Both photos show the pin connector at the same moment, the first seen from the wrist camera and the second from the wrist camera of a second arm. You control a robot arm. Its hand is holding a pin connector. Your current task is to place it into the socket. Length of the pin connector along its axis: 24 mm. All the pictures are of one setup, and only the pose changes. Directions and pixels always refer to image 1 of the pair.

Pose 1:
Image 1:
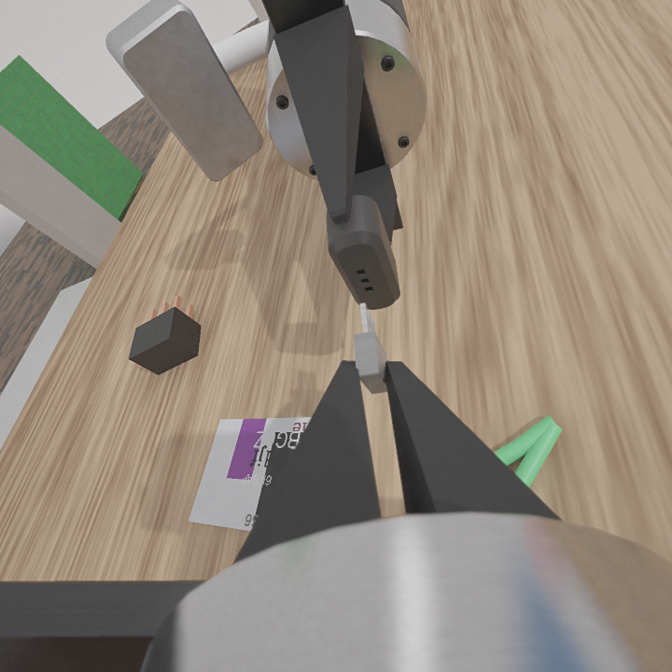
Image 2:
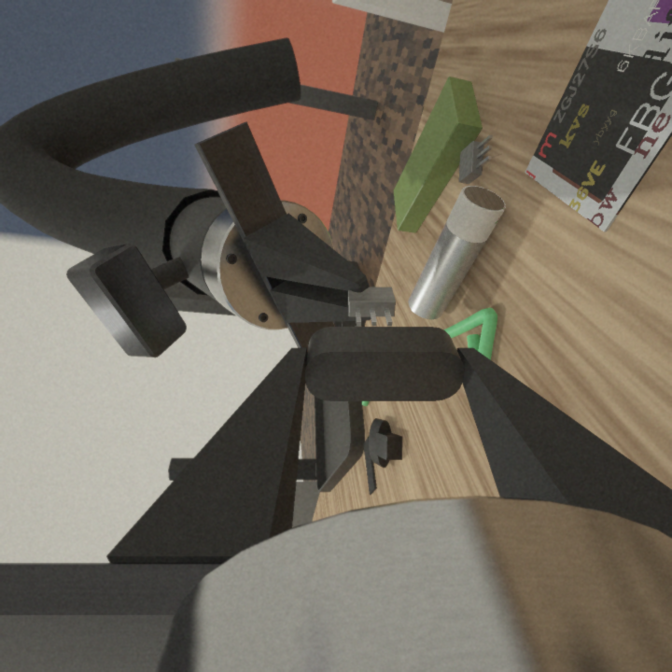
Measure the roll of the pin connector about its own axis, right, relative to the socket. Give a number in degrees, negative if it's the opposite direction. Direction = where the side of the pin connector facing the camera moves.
0
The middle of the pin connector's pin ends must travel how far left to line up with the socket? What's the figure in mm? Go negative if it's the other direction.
-0.3
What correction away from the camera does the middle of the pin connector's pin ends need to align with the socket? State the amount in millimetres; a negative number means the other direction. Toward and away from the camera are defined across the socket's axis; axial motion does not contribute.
0.4
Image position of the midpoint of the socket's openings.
(364,281)

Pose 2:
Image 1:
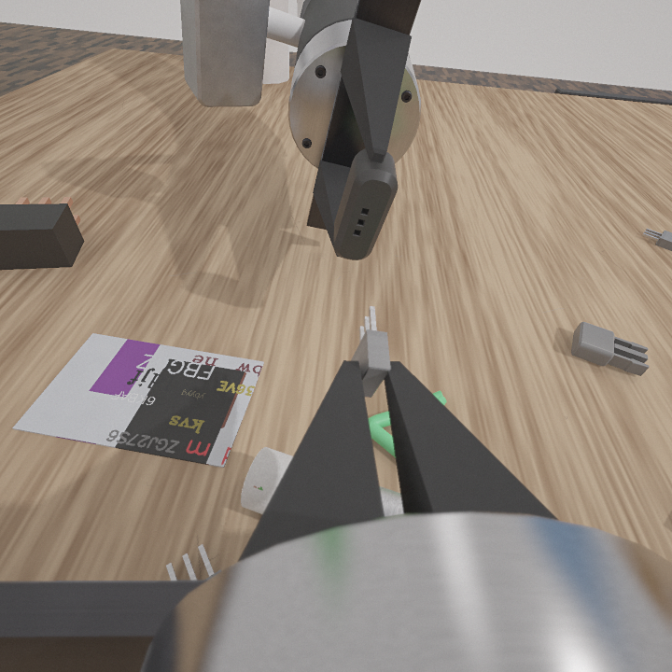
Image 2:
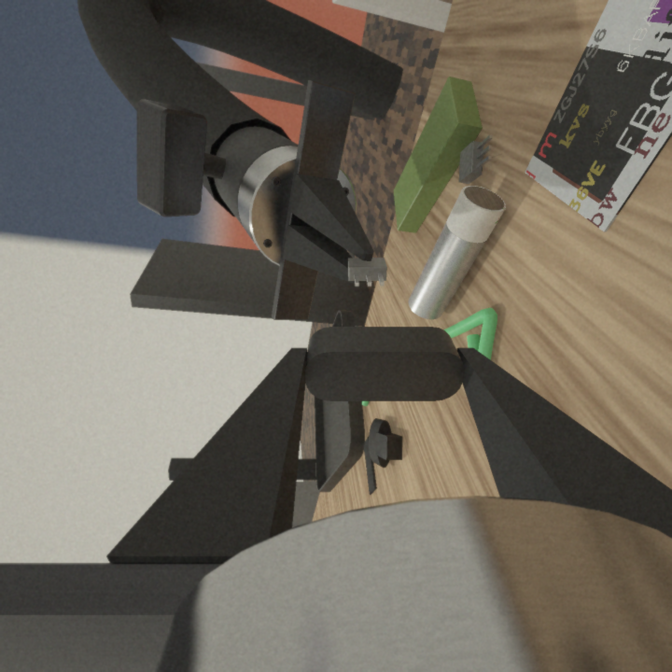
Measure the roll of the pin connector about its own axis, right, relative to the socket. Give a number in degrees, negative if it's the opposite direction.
0
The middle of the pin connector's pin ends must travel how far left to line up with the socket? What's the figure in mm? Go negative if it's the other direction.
0.2
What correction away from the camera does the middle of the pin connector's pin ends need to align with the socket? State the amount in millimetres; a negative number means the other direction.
-0.4
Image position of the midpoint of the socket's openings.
(361,222)

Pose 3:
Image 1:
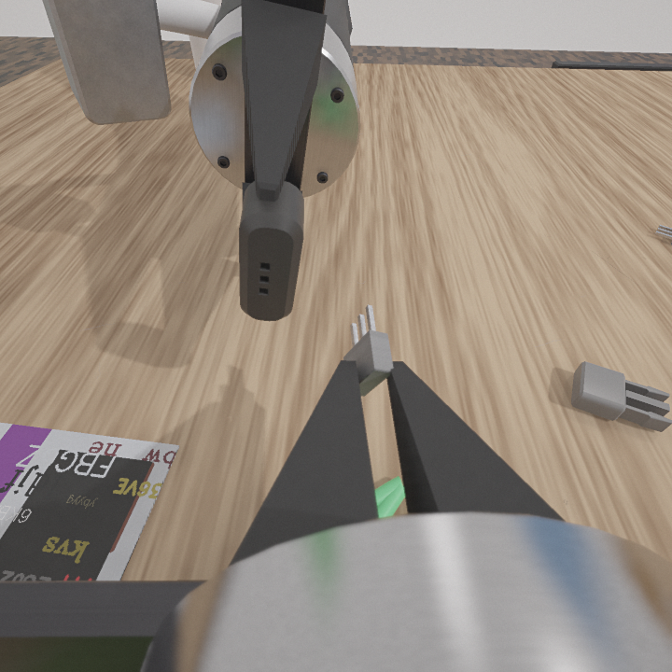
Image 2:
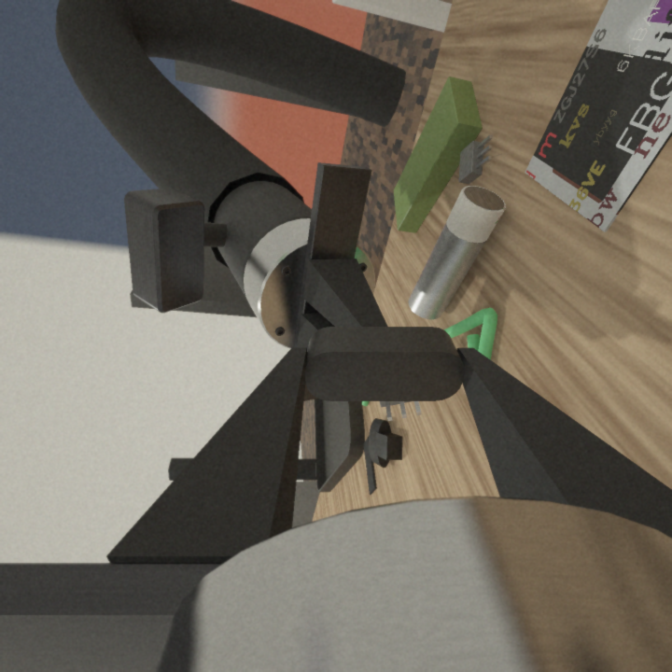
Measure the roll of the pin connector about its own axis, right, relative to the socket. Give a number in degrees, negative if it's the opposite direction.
15
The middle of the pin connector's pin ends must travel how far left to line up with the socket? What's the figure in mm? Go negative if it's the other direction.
28.3
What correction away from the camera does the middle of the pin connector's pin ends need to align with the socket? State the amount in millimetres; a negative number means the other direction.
-14.7
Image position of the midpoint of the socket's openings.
(264,279)
